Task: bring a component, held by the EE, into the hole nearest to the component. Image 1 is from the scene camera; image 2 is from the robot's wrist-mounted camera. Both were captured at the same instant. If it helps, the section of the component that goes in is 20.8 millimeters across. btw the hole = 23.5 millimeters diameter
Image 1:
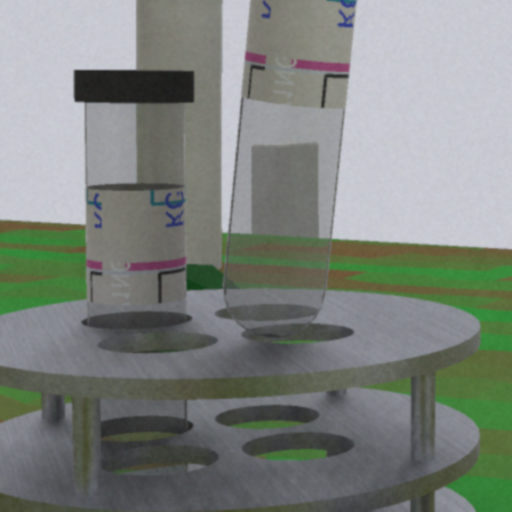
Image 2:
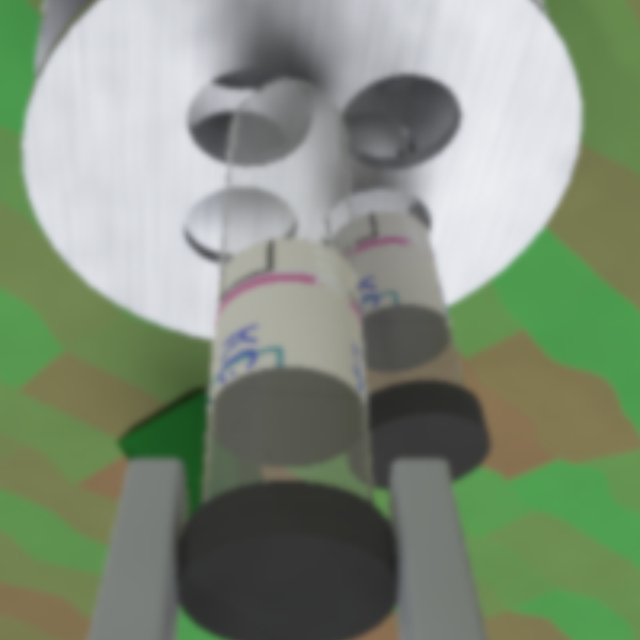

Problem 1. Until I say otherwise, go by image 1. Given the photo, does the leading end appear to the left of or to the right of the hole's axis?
left
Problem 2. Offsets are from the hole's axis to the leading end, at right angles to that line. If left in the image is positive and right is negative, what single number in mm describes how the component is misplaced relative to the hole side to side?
+5.7 mm
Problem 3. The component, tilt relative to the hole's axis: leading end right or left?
left
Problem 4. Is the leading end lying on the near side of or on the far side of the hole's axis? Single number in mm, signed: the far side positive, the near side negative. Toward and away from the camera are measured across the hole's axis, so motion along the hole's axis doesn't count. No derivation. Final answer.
-5.1
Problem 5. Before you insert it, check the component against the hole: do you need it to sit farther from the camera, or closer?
Farther
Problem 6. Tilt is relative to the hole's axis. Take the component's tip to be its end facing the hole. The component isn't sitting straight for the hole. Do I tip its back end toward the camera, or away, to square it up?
Away
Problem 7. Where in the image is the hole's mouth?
(298, 332)
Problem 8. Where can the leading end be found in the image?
(270, 336)
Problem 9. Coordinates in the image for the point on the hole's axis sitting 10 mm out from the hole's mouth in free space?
(298, 285)
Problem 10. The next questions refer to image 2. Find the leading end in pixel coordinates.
(288, 107)
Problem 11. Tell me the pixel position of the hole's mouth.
(250, 120)
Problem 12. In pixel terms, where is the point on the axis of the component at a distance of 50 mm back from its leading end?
(288, 296)
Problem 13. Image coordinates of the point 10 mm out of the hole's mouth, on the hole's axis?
(252, 156)
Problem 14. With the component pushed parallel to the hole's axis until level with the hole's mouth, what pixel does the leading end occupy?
(287, 106)
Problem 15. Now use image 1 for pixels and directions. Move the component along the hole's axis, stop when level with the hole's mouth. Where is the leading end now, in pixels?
(270, 338)
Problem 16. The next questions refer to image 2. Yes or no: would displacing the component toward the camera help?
No
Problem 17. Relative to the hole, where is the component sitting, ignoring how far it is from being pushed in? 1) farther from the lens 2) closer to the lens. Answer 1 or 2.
2
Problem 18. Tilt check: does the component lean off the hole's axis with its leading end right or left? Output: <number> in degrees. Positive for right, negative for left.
4.0
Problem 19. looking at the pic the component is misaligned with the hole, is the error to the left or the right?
to the right
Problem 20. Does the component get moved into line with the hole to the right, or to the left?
left
